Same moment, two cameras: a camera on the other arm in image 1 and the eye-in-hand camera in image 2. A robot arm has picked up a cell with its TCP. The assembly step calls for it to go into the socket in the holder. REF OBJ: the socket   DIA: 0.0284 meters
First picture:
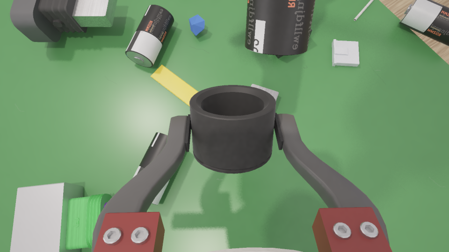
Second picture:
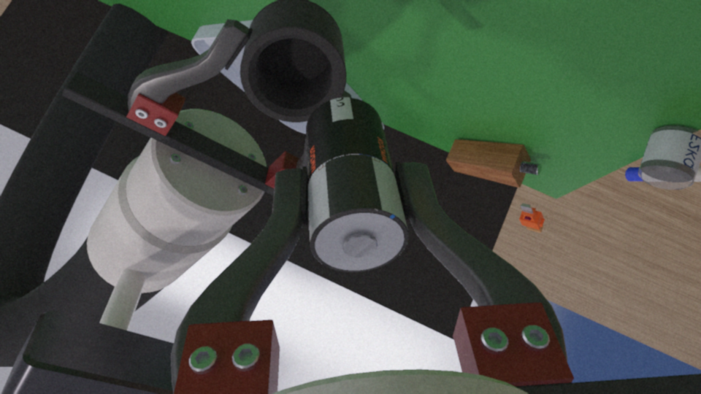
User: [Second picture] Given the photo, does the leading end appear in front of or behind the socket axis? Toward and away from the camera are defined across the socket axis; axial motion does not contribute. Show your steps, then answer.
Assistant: The second picture: leading end at [344, 129], socket at [293, 78]
The first picture: leading end at [275, 48], socket at [232, 99]
Let g be the gap along the axis, d the offset away from the second picture's camera, and s the offset to the right in the second picture
s ≈ 17.1 mm
In the second picture it looks 15.3 mm out along the axis: 0.48 g + 0.87 d - 0.09 s = 15.3
In the first picture it looks 21.8 mm out along the axis: 0.92 g - 0.31 d + 0.25 s = 21.8
Solving: g = 21.6 mm, d = 7.5 mm
Final answer: Behind
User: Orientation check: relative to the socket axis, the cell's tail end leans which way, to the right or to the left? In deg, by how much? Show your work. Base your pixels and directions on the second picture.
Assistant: Leading end at [344, 129]
50 mm back along its center line: [359, 243]
If it were straight, that would be at [354, 241]
The difference has a component of 5.7 px to the right
At about 3.82 px/mm, that's 5.7 / 3.82 = 1.5 mm
Its tail end leans asin(1.5 / 50) = 2° that way, so its leading end points to the left
Final answer: Right, 2°
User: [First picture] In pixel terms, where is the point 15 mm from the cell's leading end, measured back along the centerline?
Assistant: [279, 9]
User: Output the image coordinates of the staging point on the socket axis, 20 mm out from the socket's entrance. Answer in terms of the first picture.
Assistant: [232, 54]
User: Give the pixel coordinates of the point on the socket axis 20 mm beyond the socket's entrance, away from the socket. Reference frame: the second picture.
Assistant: [292, 108]
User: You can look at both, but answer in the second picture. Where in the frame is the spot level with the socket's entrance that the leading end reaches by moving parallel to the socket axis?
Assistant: [341, 96]
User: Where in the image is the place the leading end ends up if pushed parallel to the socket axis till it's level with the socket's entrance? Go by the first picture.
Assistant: [272, 95]
